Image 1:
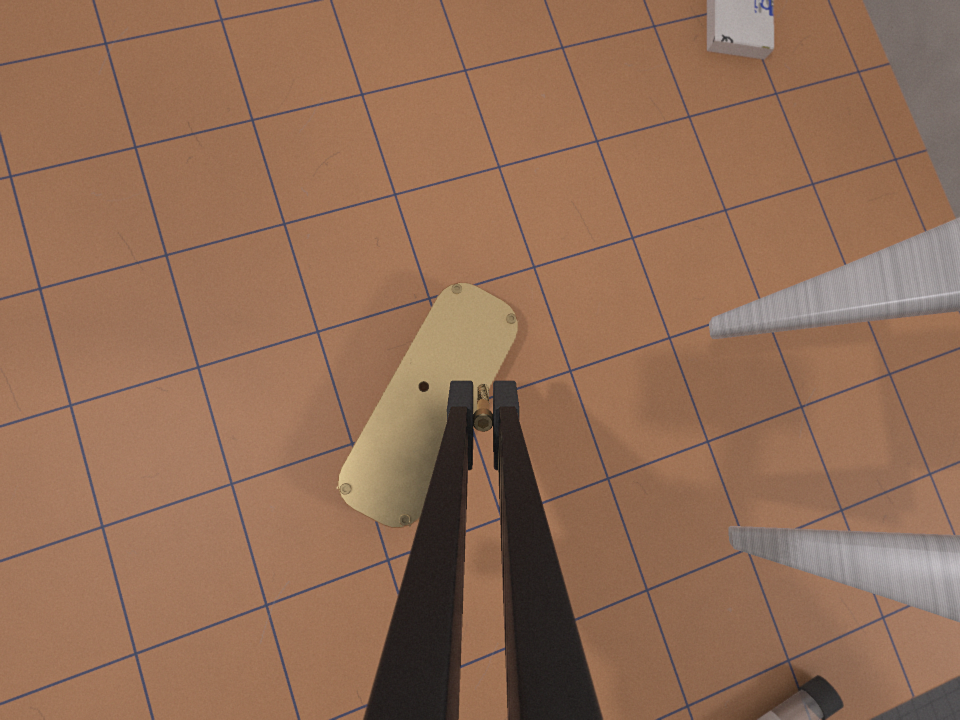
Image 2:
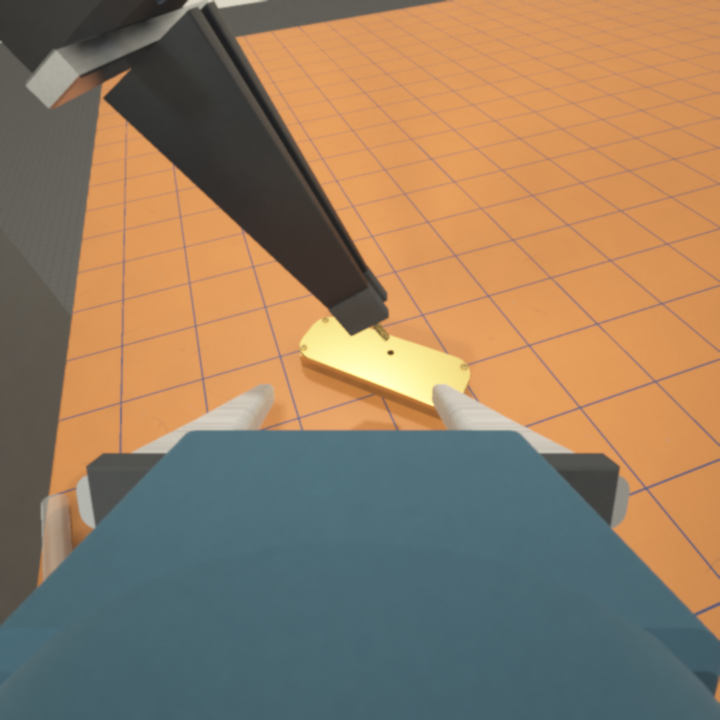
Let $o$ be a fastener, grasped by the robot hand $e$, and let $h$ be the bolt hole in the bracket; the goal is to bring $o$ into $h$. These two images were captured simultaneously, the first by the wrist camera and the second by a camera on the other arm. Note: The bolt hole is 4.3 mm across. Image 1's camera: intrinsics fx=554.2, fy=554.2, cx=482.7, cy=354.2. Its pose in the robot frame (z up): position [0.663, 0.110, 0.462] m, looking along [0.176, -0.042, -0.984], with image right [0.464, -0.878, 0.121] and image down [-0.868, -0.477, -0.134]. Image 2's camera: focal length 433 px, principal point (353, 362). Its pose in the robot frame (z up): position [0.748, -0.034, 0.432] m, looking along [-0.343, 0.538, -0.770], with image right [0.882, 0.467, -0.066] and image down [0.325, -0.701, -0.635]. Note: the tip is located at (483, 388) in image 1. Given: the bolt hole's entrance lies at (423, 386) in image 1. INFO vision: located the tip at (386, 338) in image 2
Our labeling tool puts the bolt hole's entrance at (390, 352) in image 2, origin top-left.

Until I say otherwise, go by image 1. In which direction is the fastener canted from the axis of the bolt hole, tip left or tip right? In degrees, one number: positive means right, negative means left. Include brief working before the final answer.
Tip at (483, 388)
20 mm back along its center line: (483, 416)
If it were straight, that would be at (491, 383)
The difference has a component of 6.8 px left
At about 3.24 px/mm, that's 6.8 / 3.24 = 2.1 mm
Its tail end leans asin(2.1 / 20) = 6° that way, so its tip points right
Final answer: 6
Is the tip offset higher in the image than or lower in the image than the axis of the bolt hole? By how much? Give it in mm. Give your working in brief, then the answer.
Tip at (483, 388), bolt hole at (423, 386)
Gap along the axis ≈ 33.6 mm
Pushed straight in, it lands at (473, 394)
Its miss has a component of 7.6 px down in the image
Scale that way ≈ 2.51 px/mm
Offset = 7.6 / 2.51 = 3.0 mm
Final answer: lower, 3.0 mm
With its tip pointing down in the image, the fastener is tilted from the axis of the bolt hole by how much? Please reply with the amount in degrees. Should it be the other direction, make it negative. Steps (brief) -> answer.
Tip at (483, 388)
20 mm back along its center line: (483, 416)
If it were straight, that would be at (491, 383)
The difference has a component of 32.5 px down in the image
At about 3.28 px/mm, that's 32.5 / 3.28 = 9.9 mm
Its tail end leans asin(9.9 / 20) = 30° that way, so its tip points up in the image
Final answer: -30
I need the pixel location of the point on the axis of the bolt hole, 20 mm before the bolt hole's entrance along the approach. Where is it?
(424, 382)
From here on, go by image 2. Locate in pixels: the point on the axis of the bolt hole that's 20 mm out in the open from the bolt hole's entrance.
(390, 328)
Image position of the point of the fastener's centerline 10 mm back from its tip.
(376, 325)
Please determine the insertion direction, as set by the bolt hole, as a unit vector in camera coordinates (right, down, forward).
[0.07, 0.63, 0.77]
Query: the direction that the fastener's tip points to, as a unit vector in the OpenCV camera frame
[0.55, 0.61, 0.57]
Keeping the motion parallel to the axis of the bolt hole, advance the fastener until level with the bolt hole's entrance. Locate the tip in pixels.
(387, 379)
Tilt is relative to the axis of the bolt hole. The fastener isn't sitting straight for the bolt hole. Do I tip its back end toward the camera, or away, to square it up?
Toward
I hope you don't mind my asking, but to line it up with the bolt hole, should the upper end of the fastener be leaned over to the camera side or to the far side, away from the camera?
Camera side
